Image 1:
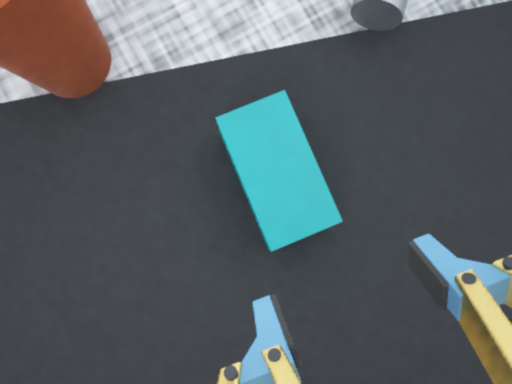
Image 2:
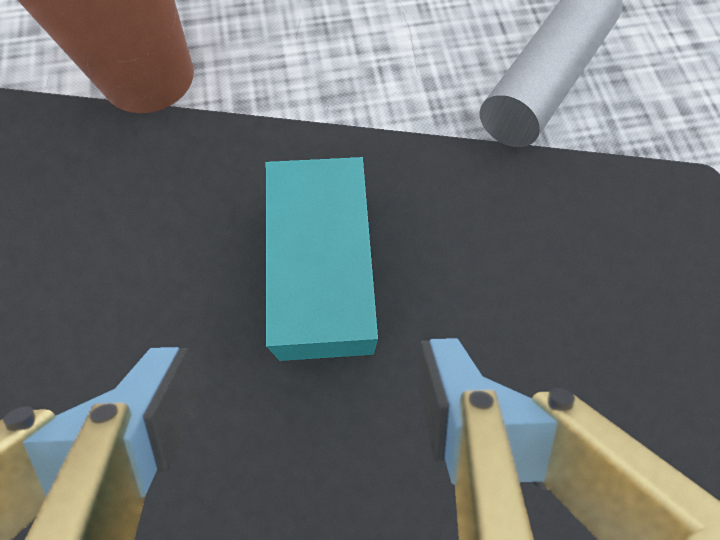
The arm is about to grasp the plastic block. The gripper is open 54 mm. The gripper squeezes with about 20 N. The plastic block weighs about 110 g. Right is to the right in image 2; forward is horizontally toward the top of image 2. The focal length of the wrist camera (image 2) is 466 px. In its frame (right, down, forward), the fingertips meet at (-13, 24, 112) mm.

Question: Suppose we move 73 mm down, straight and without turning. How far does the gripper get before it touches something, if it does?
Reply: All the way
